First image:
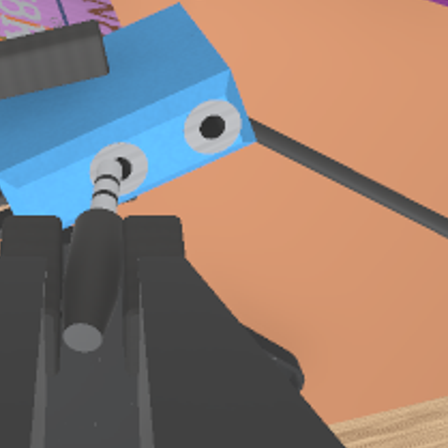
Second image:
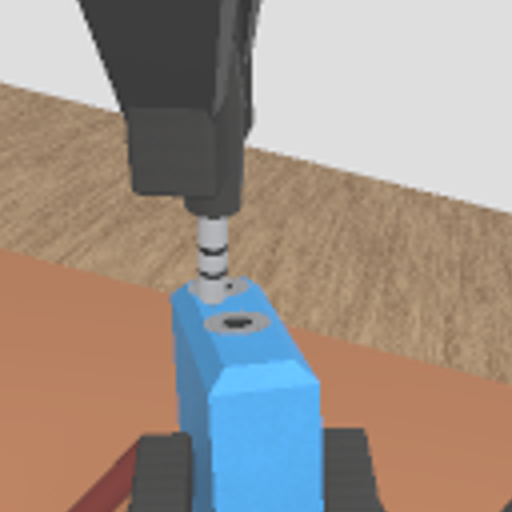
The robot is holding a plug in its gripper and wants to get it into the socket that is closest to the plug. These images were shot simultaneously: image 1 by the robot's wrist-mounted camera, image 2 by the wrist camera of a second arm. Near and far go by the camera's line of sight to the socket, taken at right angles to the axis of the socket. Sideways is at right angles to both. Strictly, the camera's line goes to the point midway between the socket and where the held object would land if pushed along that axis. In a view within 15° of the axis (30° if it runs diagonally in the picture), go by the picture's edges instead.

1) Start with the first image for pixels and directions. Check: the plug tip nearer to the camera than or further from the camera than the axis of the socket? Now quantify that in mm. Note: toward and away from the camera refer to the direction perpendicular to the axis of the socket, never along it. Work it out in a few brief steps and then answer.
The first image: tip at [110, 167], socket at [118, 169]
The second image: tip at [212, 299], socket at [237, 322]
Let g be the gap along the axis, d the offset away from the first image's camera, and s the offset to the right in the first image
s ≈ -1.0 mm
In the first image it looks -0.8 mm out along the axis: 0.5 g + 0.86 d + 0.01 s = -0.8
In the second image it looks 3.0 mm out along the axis: 0.94 g + 0.05 d + 0.34 s = 3.0
Solving: g = 3.7 mm, d = -3.1 mm
=> Nearer, 3.1 mm
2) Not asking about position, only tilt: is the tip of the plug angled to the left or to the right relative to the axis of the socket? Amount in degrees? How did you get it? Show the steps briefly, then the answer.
Tip at [110, 167]
30 mm back along its center line: [86, 313]
If it were straight, that would be at [161, 286]
The difference has a component of 79.7 px to the left
At about 8.59 px/mm, that's 79.7 / 8.59 = 9.3 mm
Its rear end leans asin(9.3 / 30) = 18° that way, so its tip points to the right
=> Right, 18°
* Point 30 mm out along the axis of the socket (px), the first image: [169, 284]
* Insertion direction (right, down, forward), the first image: [-0.18, -0.41, 0.89]
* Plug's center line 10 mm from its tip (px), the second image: [213, 232]
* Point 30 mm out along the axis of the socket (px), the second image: [225, 84]
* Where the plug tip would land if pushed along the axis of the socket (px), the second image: [214, 327]
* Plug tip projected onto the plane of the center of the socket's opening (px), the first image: [104, 154]
